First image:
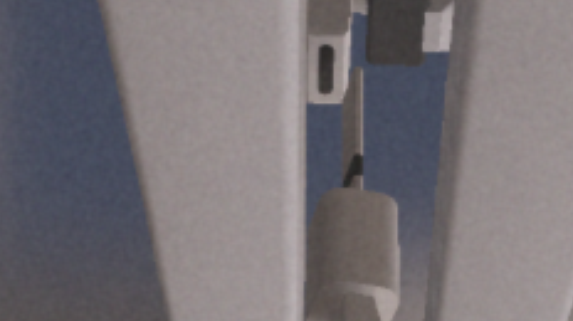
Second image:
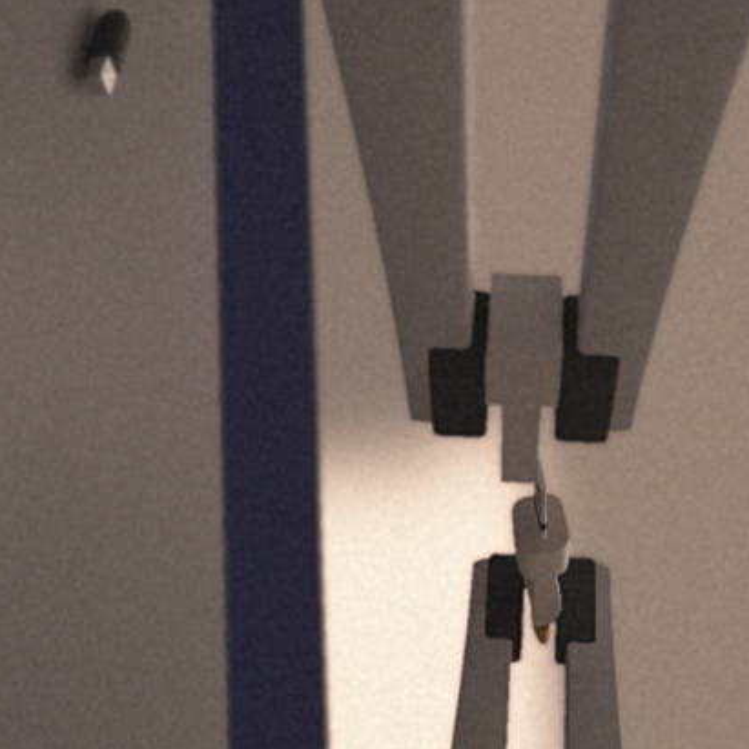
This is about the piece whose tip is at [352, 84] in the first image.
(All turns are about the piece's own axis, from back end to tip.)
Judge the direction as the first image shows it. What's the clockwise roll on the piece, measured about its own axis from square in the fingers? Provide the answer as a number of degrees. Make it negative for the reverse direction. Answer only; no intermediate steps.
+14

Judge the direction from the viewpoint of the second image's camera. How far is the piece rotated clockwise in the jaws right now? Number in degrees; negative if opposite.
-14
